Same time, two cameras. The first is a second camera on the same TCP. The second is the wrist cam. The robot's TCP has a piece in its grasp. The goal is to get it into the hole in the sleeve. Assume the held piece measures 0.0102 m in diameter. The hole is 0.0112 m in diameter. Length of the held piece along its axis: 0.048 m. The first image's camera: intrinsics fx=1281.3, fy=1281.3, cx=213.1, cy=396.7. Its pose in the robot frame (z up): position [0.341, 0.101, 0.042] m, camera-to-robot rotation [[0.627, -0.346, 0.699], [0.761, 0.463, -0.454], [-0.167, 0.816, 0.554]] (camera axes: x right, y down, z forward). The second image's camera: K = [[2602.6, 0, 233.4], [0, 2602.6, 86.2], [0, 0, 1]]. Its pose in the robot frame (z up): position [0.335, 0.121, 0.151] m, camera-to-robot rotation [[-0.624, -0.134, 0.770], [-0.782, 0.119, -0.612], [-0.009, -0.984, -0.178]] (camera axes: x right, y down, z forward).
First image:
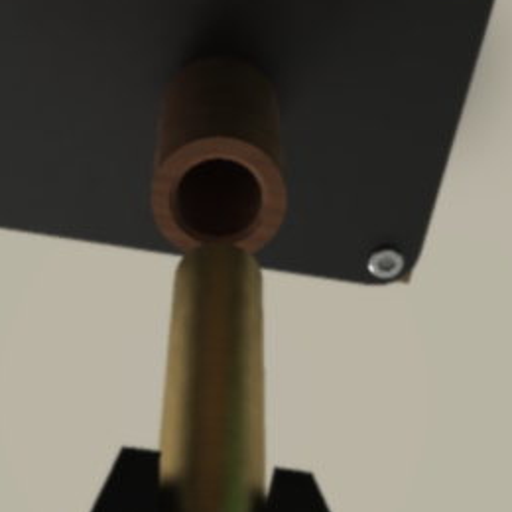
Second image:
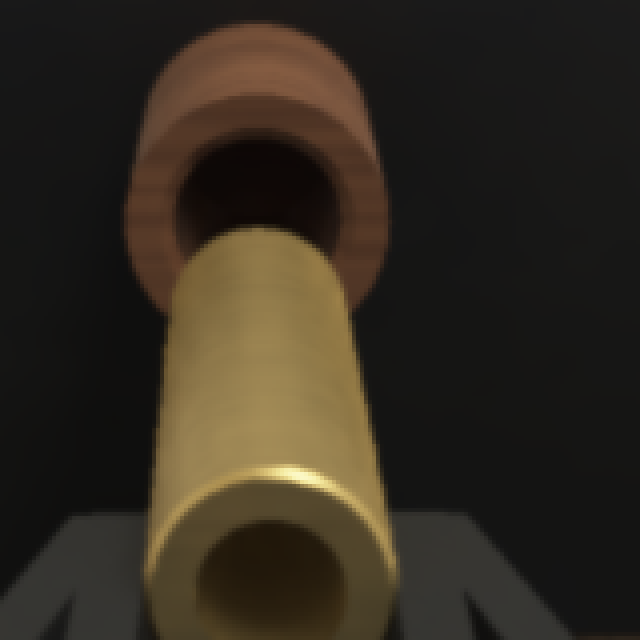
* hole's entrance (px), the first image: [218, 201]
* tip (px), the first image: [218, 281]
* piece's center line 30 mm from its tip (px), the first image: [212, 443]
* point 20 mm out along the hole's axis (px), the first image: [217, 276]
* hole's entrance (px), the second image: [257, 223]
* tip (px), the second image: [258, 314]
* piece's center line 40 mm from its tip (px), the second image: [268, 530]
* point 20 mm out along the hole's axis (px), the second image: [258, 301]
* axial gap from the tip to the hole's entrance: 21.8 mm
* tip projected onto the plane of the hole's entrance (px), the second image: [256, 227]
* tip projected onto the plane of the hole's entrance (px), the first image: [219, 198]

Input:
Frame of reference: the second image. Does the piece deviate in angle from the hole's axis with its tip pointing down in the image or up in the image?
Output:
down

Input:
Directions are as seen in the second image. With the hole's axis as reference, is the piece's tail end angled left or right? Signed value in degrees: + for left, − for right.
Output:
0

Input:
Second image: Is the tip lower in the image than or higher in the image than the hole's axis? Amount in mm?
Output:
lower, 0.3 mm
